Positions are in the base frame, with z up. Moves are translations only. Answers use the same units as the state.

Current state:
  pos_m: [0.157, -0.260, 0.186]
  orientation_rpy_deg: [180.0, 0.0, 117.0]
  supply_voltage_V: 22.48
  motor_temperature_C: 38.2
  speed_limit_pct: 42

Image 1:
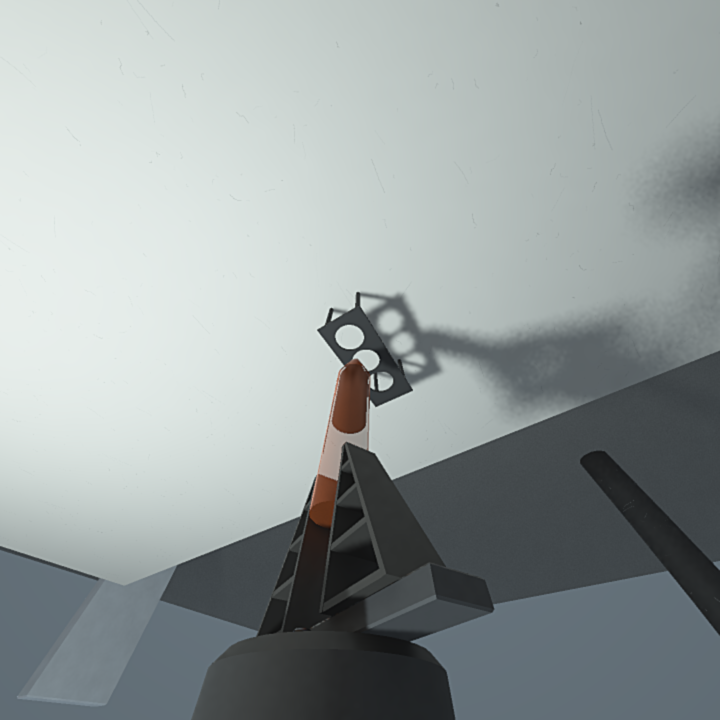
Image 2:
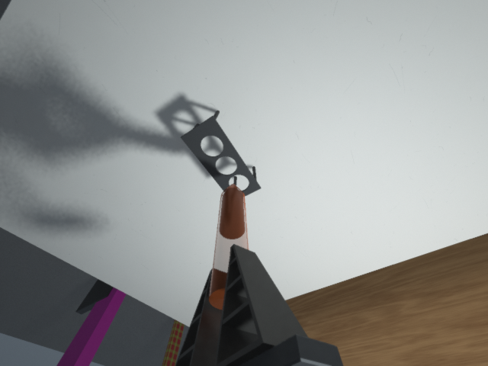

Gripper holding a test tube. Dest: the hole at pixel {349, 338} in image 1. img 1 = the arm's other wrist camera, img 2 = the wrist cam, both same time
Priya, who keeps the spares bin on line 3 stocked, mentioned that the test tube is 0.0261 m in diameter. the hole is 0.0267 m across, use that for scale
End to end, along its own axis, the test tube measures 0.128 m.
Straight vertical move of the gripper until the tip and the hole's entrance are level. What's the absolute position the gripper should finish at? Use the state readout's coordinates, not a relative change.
[0.157, -0.260, 0.163]
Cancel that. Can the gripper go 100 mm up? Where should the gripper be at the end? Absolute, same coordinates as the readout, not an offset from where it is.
[0.157, -0.260, 0.286]
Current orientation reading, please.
[180.0, 0.0, 117.0]
